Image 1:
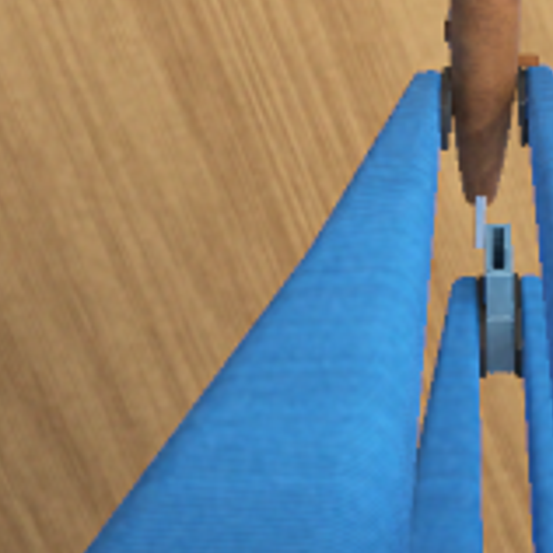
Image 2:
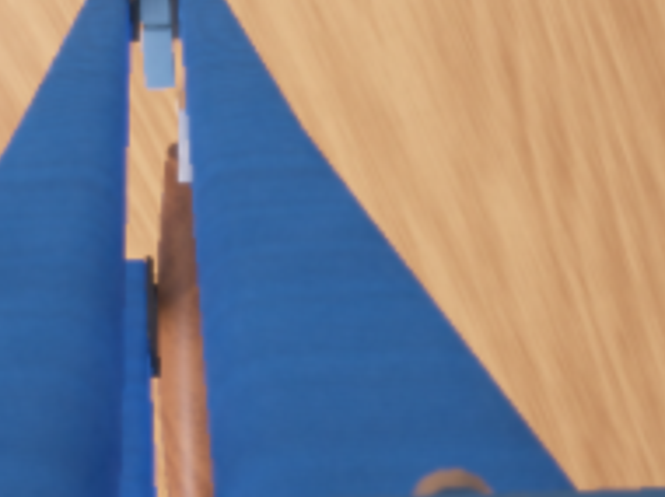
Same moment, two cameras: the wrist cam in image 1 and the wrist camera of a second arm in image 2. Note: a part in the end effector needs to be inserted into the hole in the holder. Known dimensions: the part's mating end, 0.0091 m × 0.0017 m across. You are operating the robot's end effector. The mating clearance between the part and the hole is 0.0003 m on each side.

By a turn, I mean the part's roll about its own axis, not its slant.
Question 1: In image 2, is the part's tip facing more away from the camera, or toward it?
toward
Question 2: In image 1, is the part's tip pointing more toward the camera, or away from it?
away
